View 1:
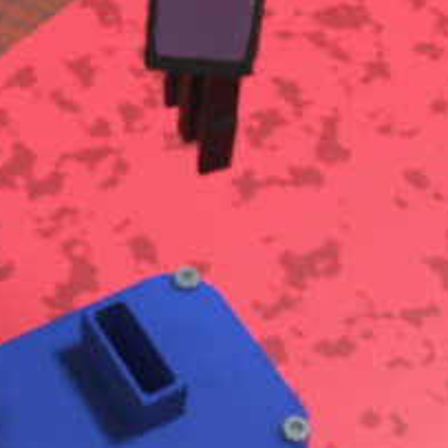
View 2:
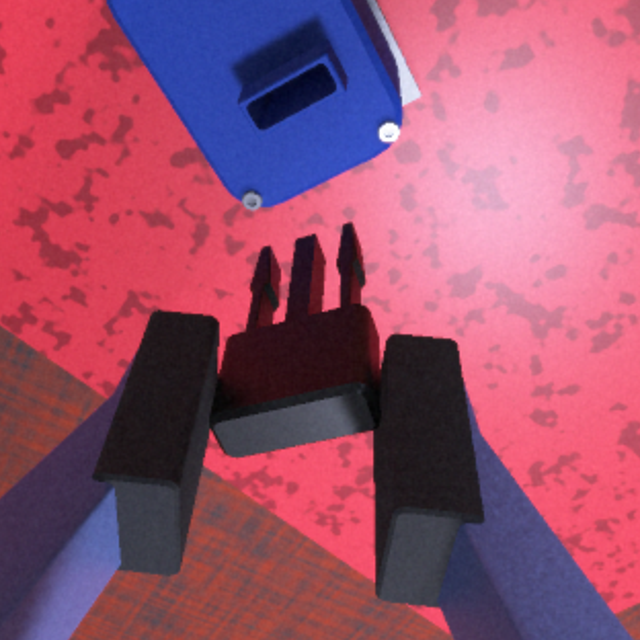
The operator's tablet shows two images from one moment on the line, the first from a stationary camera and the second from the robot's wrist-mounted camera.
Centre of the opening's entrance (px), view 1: [133, 347]
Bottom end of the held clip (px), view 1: [196, 134]
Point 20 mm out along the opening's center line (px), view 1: [138, 285]
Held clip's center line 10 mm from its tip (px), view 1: [200, 95]
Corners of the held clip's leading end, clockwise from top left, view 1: [161, 101], [193, 94], [232, 168], [199, 176]
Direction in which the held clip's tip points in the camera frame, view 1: [0.01, 0.73, 0.68]
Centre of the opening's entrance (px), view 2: [291, 97]
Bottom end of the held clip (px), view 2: [310, 248]
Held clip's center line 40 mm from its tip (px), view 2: [297, 384]
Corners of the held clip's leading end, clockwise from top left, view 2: [260, 247], [352, 221], [361, 249], [271, 273]
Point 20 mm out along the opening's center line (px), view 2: [284, 131]
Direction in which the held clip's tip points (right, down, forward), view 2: [0.11, -0.60, 0.79]
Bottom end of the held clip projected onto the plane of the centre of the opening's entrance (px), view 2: [322, 134]
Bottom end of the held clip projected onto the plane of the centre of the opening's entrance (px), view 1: [177, 315]
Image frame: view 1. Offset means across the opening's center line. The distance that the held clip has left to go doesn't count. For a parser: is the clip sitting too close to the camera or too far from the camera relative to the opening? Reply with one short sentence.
It is too far from the camera.
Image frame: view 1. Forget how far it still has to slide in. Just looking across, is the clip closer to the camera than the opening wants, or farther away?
farther away
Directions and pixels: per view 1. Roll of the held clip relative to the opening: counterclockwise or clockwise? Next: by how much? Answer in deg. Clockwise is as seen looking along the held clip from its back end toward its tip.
Clockwise, 10 degrees
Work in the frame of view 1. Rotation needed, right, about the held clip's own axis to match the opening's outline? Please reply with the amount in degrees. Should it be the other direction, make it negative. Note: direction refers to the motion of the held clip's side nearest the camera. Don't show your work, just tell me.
10
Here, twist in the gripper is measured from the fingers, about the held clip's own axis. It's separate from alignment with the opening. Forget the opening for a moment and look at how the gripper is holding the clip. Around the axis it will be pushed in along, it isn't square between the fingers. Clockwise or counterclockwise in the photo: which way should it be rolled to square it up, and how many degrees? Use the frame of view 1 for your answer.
clockwise, 24 degrees
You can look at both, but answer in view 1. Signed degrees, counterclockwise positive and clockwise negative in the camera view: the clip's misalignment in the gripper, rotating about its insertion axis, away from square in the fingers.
24°
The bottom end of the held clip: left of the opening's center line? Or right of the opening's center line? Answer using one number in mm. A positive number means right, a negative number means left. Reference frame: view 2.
8.5
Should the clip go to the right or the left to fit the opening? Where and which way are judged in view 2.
It should go to the left.
